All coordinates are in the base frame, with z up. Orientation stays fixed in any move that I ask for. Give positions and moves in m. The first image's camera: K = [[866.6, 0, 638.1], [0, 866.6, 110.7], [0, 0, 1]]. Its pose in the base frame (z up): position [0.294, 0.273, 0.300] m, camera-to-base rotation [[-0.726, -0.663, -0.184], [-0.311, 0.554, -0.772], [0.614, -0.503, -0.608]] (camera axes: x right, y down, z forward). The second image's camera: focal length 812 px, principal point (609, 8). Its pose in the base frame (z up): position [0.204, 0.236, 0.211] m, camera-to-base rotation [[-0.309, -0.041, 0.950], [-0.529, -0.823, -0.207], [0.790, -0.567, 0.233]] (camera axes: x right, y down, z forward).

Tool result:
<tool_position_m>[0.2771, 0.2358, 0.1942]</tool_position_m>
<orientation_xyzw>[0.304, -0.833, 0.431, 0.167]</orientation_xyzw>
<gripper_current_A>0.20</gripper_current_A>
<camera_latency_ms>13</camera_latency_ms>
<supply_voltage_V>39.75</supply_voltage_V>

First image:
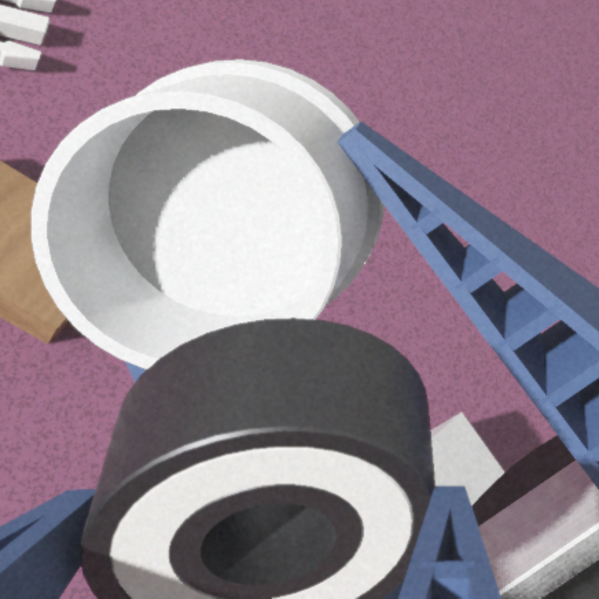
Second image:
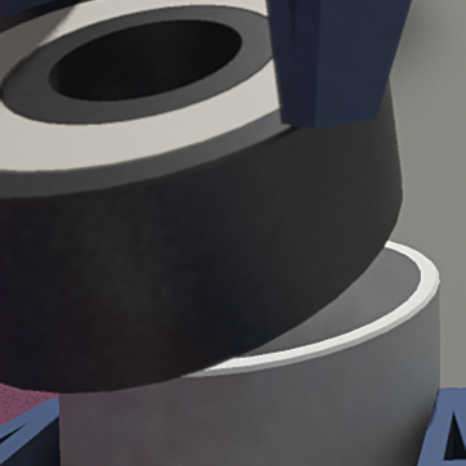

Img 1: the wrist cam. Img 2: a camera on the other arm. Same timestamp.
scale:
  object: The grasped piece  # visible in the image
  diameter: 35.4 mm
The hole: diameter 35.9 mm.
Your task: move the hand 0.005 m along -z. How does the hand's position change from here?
[0.0000, 0.0000, -0.0050]
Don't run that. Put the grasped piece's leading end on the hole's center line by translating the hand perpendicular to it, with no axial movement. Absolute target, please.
[0.3017, 0.2340, 0.1969]
